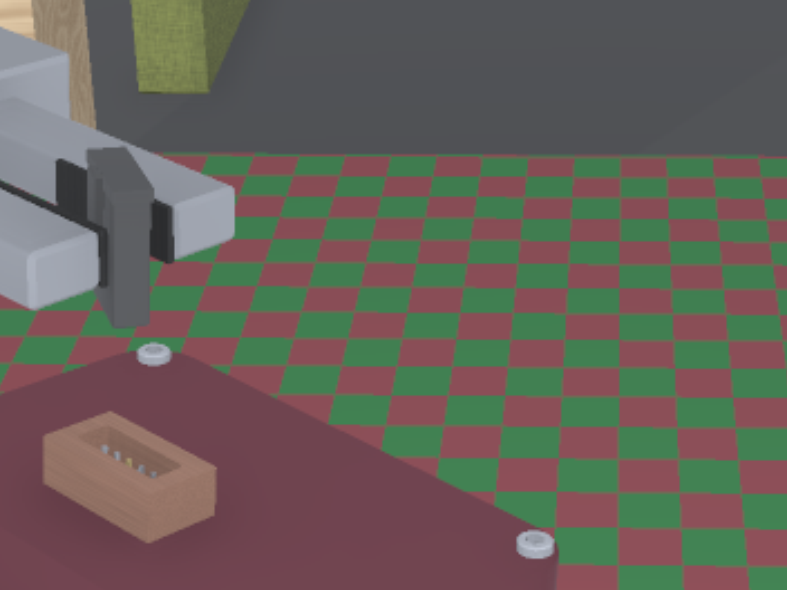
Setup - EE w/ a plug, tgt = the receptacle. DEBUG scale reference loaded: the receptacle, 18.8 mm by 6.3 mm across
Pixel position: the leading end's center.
(118, 305)
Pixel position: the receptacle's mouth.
(129, 451)
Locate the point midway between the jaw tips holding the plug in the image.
(139, 247)
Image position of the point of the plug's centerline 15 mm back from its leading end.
(119, 211)
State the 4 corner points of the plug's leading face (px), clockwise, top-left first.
(88, 284), (124, 281), (150, 326), (113, 330)
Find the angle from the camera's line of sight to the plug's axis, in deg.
67
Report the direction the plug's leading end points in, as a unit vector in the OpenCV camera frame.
[-0.06, 0.96, 0.28]
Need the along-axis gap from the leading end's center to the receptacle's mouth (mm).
26.8
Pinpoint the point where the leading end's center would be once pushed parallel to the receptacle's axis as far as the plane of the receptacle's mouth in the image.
(116, 465)
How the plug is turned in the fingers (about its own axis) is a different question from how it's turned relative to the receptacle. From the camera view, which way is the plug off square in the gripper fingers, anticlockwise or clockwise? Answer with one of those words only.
clockwise
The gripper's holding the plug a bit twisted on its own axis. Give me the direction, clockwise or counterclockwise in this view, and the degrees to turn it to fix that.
Counterclockwise, 27°
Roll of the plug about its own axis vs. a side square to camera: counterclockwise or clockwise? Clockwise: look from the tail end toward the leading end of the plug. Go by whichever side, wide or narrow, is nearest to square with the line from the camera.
Counterclockwise
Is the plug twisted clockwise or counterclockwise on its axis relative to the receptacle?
Clockwise
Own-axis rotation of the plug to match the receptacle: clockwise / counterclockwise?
Counterclockwise
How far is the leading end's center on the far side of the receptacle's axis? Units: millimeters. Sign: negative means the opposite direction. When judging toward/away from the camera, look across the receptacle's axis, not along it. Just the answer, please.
-4.7
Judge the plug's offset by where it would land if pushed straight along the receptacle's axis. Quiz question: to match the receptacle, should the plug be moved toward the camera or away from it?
Away from it
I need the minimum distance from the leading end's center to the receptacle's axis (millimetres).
5.1
